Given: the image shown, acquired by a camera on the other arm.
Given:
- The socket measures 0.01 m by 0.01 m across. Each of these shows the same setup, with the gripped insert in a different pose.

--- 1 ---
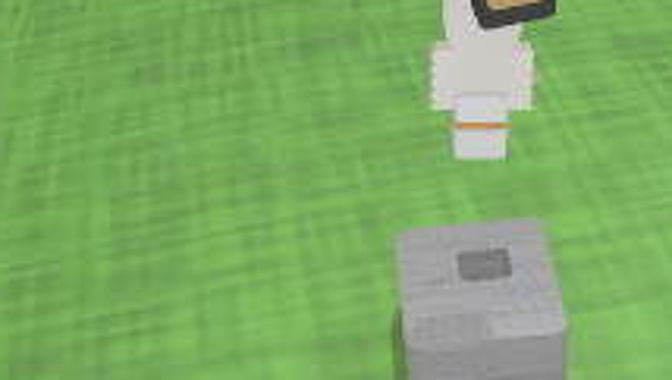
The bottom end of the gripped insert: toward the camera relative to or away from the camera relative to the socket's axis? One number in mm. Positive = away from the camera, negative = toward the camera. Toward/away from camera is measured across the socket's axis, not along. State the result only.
-8
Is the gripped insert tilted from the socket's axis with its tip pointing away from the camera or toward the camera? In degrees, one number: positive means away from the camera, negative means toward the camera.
-6

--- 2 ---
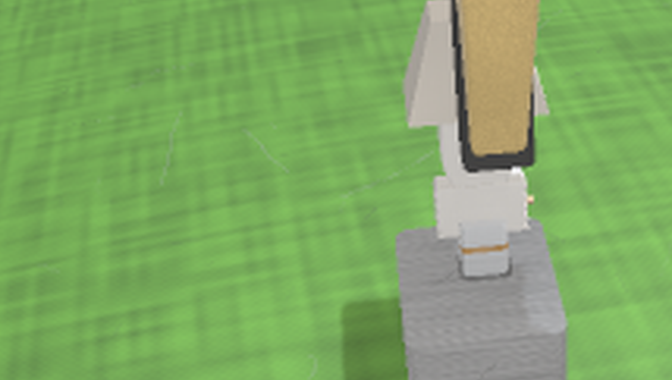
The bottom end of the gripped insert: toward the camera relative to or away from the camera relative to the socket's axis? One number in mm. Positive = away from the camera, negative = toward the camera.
0
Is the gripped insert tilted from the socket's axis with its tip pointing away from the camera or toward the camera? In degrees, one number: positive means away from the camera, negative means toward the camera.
0

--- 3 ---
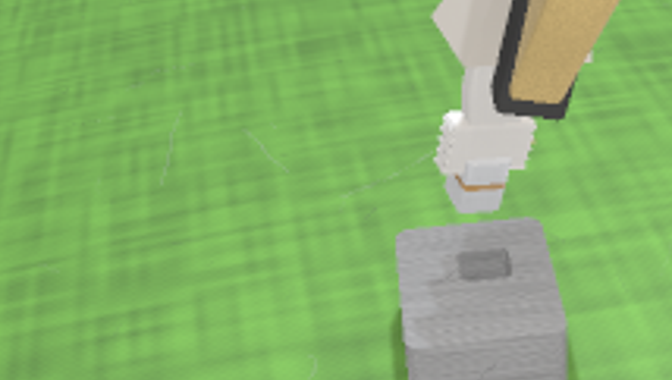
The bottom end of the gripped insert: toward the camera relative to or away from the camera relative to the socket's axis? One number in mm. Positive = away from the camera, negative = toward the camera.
7
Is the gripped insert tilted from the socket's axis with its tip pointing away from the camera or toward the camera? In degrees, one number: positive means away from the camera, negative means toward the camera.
5

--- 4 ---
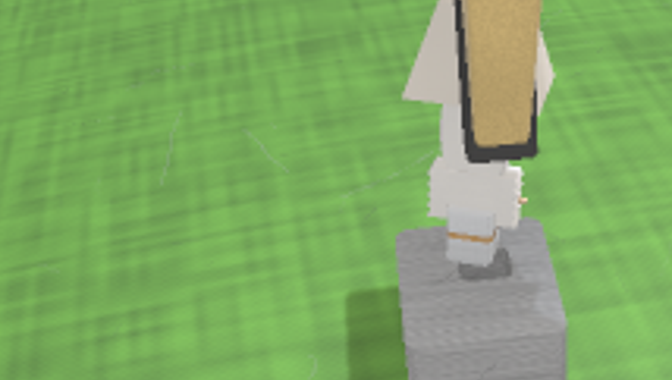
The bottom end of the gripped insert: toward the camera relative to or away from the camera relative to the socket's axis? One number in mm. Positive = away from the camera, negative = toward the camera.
3
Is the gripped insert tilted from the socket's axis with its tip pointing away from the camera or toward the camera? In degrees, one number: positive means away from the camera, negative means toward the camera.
-1

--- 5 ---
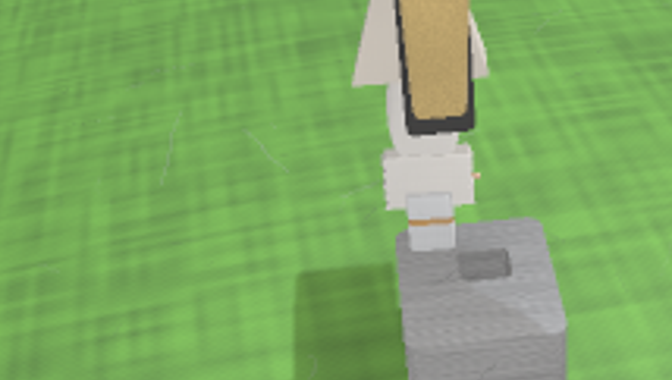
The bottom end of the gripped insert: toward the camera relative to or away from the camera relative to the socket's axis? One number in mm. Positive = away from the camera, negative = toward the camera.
7
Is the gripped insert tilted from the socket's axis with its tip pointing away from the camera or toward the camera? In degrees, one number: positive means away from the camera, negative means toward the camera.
-8

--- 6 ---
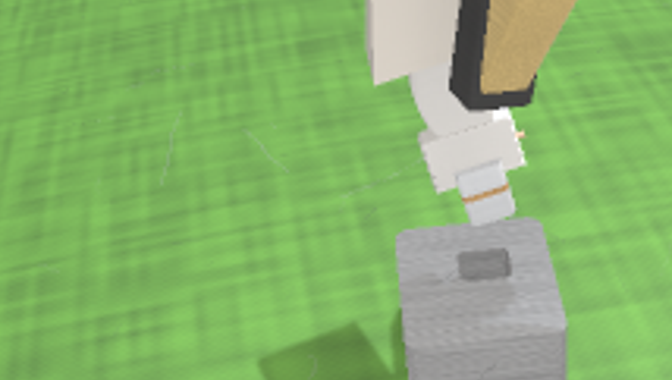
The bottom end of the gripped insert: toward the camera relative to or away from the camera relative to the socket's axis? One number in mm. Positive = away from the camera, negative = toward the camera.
0
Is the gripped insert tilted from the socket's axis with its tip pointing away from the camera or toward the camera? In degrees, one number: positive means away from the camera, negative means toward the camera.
0
